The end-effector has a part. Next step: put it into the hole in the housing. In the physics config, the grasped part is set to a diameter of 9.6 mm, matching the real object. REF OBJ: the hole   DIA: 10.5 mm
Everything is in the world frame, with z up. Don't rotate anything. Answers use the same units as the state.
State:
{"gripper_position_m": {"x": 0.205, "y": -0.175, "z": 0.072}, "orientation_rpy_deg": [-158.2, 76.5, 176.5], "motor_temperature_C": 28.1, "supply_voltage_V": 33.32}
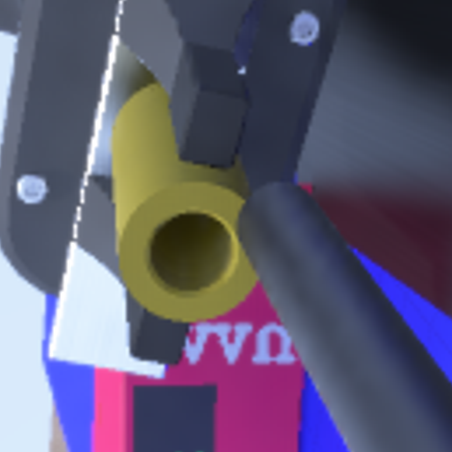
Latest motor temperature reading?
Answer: 28.1 C
